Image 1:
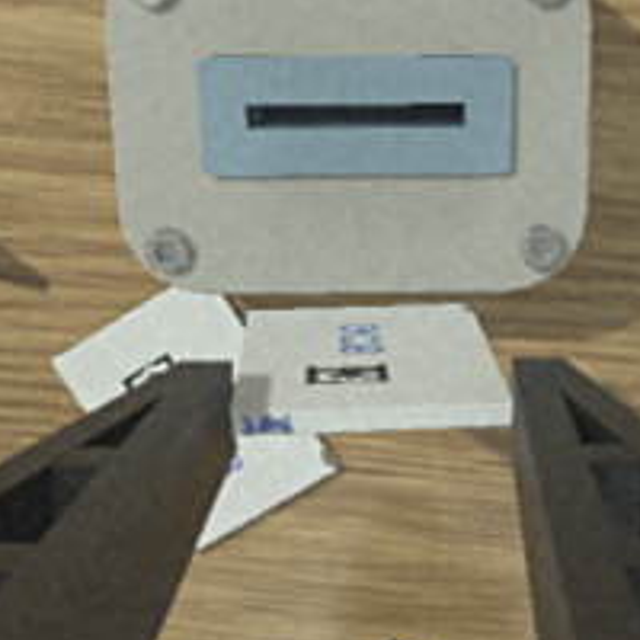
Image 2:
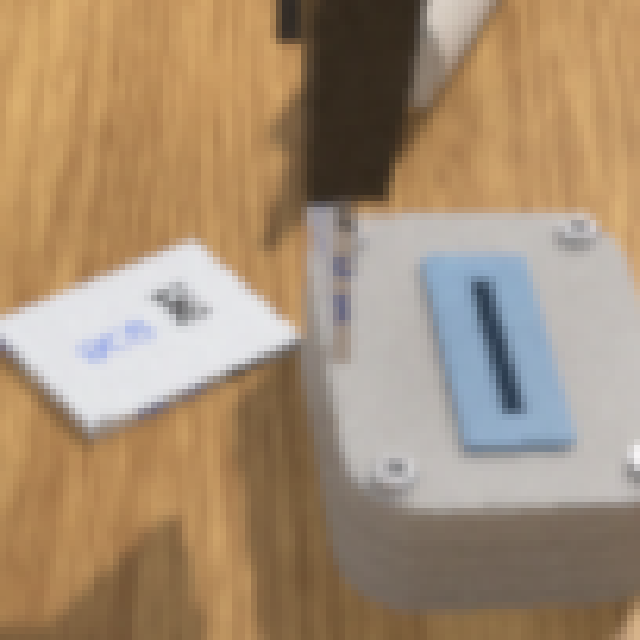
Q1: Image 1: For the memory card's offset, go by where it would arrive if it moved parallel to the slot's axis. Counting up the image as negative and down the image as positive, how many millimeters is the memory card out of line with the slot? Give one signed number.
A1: +20.8 mm
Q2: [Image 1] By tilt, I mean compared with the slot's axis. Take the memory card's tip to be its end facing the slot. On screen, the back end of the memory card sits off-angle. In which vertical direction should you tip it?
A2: Up
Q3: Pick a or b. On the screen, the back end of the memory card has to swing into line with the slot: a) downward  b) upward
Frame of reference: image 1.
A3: b
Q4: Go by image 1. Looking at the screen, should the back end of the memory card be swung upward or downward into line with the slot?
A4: upward
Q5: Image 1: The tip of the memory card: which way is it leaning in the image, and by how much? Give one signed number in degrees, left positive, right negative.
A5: 6°
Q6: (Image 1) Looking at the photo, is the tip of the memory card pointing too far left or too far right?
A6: It's pointing too far left.
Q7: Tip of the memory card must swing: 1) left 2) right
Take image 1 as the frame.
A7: 2
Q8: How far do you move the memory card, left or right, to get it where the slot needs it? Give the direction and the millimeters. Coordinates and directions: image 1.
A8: 0.7 mm left
